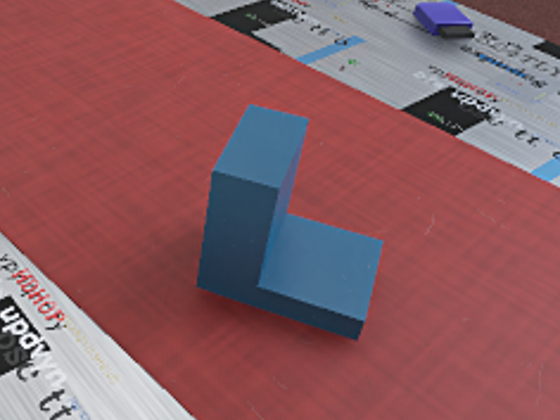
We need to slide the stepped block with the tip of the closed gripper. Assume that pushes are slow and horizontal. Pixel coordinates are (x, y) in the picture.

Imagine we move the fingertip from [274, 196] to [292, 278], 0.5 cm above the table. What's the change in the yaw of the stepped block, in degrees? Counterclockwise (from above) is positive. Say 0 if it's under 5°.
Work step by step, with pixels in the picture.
In the picture, it goes mostly down.
The center of mass is at [268, 221]. Projected to the push's height, it's at [260, 256].
The push's line passes right of the center of mass.
Pushing down, right of the center of mass, turns it clockwise.
Answer: -49
